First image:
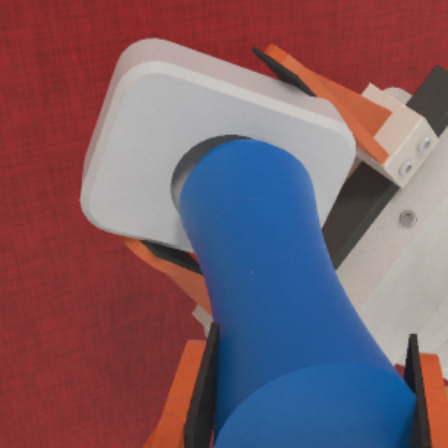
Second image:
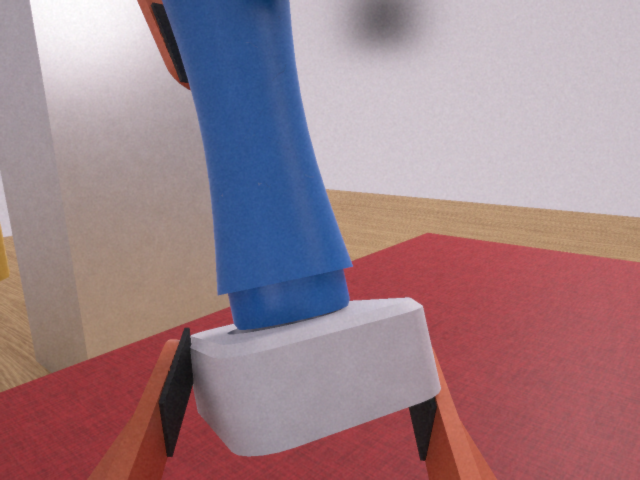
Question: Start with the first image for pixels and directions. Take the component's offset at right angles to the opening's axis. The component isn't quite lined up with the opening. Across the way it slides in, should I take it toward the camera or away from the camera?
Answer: toward

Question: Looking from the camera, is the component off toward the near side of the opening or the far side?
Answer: Far side

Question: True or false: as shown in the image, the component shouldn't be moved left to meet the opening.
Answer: False
